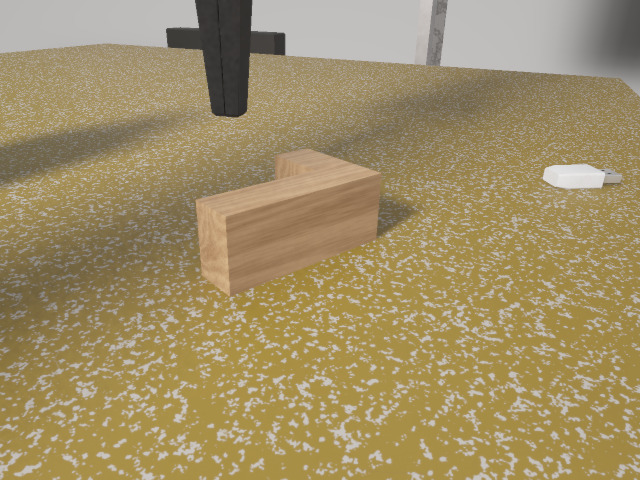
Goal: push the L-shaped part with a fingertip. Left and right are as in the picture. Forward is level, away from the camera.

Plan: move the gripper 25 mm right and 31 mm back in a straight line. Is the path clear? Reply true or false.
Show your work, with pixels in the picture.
Path of the gripper's tip: [229, 115] to [275, 132]
Height above the table: 38 mm to 38 mm
Nothing is in the way.
Answer: true
